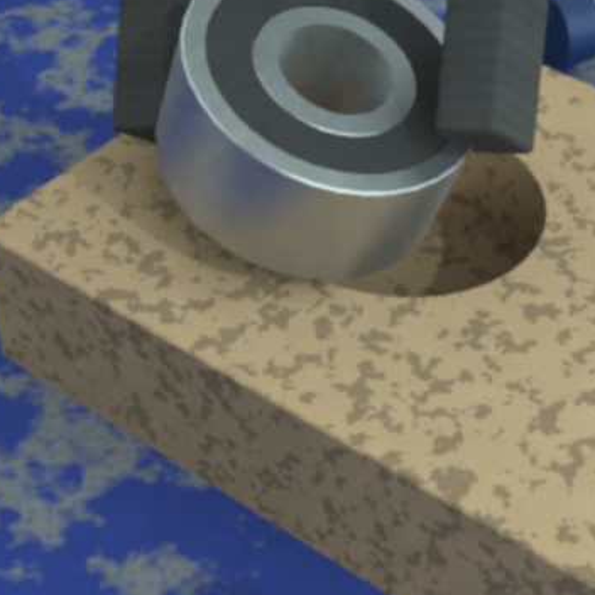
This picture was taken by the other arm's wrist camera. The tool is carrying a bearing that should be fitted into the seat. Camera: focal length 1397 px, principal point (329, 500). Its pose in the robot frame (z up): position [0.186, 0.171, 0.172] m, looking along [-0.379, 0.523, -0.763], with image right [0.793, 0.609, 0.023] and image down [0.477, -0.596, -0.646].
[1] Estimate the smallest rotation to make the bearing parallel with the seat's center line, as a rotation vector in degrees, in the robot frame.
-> [0, -19, 0]
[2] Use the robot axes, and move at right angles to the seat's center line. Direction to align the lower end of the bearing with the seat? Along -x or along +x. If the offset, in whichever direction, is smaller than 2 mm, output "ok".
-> +x
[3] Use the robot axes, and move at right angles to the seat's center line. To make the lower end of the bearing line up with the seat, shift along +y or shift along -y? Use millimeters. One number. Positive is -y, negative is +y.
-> -9.6
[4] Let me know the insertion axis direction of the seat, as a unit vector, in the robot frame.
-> [0.00, 0.00, -1.00]
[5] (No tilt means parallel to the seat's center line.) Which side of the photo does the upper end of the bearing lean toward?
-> The right.
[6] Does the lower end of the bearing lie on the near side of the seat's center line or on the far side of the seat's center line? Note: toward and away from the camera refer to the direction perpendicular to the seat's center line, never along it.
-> Near side
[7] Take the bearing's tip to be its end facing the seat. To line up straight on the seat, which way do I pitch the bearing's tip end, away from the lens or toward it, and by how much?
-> Toward the lens, 11°
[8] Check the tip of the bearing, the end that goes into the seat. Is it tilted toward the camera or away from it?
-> Away from it
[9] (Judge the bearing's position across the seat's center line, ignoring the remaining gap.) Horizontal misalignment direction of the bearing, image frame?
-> left
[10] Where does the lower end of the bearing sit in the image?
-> (299, 161)
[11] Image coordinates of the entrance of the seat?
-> (402, 201)
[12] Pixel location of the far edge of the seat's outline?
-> (403, 117)
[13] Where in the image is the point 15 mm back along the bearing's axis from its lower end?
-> (328, 88)
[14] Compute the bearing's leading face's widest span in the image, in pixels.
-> 292 px
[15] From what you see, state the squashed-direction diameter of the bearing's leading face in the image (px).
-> 211 px
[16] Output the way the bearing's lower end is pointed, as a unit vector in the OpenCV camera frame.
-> [-0.28, 0.46, 0.84]
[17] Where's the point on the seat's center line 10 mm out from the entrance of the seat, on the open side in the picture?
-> (407, 145)
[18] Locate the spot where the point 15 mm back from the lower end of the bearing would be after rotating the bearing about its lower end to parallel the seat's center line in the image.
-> (300, 70)
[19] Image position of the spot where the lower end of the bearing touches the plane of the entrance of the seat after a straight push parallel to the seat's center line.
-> (299, 199)
